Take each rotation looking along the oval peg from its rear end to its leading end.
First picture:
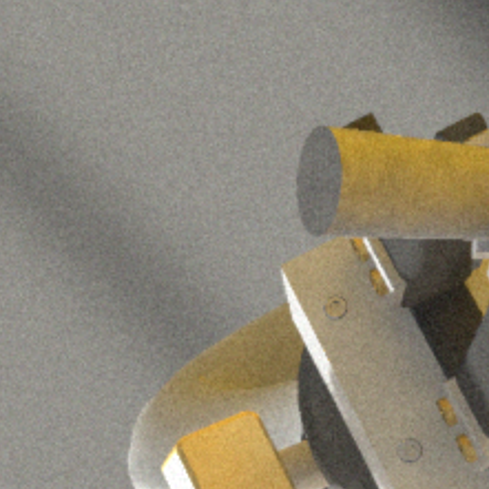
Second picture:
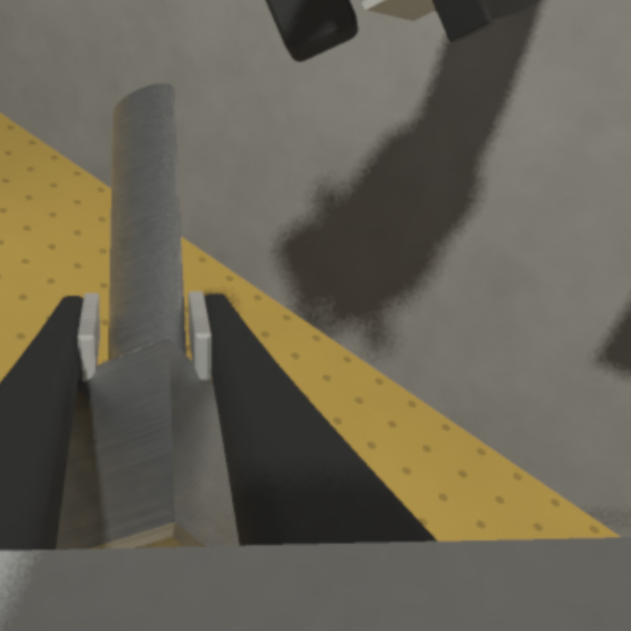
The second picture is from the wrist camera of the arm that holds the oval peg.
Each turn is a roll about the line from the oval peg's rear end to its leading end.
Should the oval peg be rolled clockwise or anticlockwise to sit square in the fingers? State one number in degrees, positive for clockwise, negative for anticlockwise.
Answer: 31.5
